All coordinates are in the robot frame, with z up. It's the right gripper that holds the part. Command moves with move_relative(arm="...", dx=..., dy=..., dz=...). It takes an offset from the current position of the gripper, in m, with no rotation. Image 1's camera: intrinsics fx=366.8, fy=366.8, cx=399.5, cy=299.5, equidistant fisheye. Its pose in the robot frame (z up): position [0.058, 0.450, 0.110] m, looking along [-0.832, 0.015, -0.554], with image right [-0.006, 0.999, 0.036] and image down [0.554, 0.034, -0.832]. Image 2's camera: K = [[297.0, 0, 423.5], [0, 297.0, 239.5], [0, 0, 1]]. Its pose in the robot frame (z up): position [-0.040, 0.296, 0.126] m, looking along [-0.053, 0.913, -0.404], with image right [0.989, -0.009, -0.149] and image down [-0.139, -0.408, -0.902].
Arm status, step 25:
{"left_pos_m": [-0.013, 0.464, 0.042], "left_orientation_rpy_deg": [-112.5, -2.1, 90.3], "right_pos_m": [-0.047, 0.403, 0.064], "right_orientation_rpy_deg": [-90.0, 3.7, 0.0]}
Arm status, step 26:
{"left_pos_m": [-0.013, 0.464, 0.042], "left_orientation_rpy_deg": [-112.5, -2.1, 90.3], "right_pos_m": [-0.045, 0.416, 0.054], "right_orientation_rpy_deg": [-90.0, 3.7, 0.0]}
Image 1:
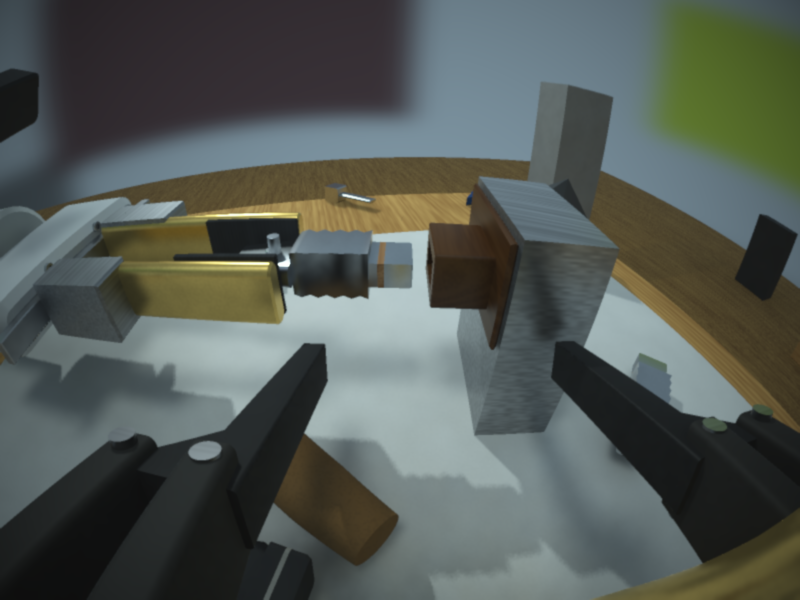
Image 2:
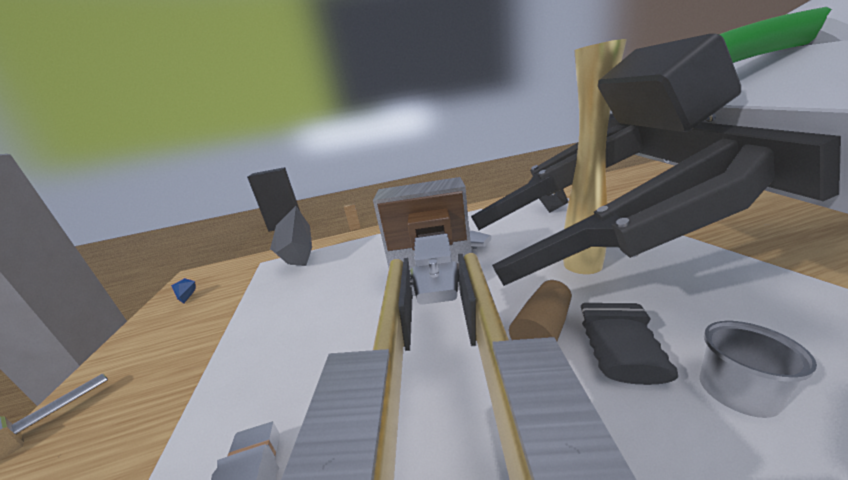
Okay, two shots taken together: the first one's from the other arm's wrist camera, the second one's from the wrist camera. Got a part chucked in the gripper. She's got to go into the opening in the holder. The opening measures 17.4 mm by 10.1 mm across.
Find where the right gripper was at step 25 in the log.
[-0.047, 0.403, 0.064]

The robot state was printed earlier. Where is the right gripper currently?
[-0.045, 0.416, 0.054]
